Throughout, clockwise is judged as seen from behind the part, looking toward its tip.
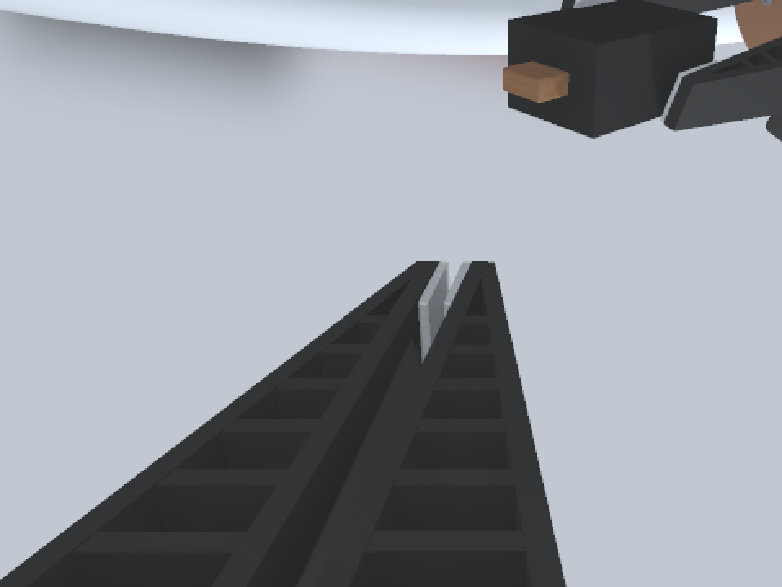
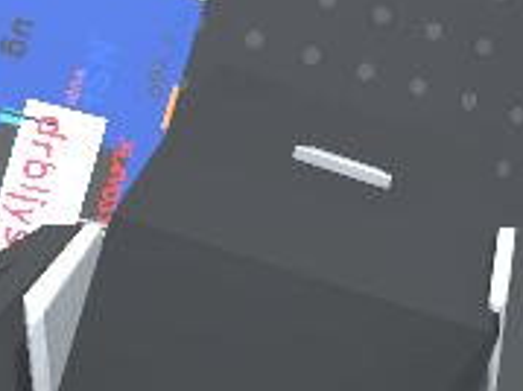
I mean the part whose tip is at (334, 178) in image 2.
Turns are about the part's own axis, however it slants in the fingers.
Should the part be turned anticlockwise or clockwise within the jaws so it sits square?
anticlockwise
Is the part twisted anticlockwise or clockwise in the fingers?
clockwise
